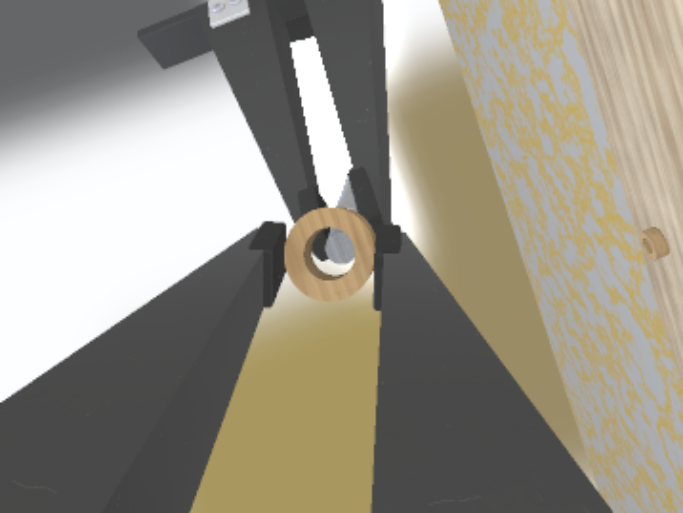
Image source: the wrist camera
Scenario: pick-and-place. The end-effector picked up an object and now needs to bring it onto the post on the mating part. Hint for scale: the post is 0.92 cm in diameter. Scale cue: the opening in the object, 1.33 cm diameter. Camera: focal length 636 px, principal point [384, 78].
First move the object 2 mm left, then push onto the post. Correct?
Not yet. That move goes the wrong way. Swing the object's rear end 6° right and 12° to the far side, pivoting on its leading end. Shift the object 2 mm right. Then slide it straight on.

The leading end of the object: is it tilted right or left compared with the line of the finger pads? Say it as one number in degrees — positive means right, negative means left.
+3

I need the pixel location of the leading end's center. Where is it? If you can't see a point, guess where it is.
[335, 250]

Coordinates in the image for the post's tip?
[341, 248]

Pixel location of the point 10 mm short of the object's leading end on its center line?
[330, 253]

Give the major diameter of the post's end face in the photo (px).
33 px

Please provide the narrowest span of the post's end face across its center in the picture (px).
32 px

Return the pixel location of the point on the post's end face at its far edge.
[337, 263]

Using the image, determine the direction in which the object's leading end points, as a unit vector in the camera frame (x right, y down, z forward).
[0.06, 0.19, 0.98]

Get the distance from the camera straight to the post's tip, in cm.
18.5 cm

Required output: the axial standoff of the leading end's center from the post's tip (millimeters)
3 mm

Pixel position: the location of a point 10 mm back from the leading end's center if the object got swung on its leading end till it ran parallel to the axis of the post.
[331, 262]

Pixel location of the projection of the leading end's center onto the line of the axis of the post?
[340, 251]

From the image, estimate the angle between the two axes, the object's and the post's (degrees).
13°
